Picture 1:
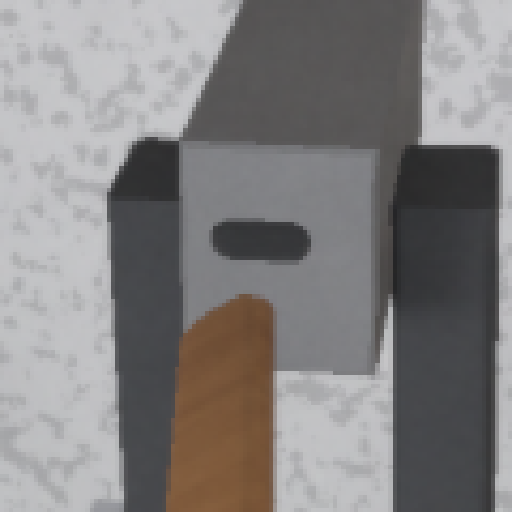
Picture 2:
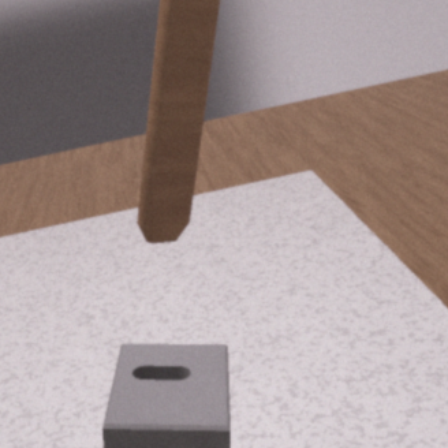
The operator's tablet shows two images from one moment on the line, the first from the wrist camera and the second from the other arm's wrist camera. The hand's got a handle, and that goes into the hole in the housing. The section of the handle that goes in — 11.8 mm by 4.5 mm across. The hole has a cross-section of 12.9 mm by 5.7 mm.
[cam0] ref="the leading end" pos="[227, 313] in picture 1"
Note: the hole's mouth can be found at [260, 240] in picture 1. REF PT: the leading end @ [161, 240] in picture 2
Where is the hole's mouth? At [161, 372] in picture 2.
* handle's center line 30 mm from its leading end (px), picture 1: [222, 443]
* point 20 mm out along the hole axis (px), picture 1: [237, 310]
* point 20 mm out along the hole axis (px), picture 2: [159, 291]
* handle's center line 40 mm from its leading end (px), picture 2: [185, 42]
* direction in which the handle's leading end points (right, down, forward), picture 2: [-0.12, 0.91, 0.41]
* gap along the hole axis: 29.7 mm
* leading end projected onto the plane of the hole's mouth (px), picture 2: [164, 362]
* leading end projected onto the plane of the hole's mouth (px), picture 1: [263, 209]
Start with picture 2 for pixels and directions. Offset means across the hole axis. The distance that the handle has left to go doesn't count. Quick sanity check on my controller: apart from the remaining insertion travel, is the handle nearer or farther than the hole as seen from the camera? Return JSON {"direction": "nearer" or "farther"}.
{"direction": "farther"}
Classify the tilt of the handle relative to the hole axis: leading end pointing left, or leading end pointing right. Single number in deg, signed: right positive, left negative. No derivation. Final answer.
-8
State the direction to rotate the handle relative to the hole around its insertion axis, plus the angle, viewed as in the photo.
clockwise, 31°
